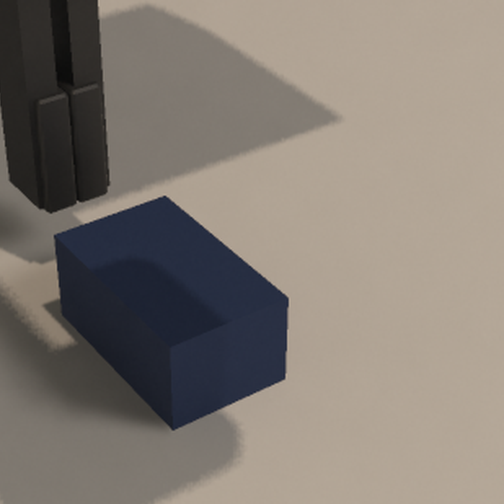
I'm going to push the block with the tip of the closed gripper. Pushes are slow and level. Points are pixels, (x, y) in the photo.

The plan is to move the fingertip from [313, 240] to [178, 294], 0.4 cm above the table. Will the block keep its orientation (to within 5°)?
No
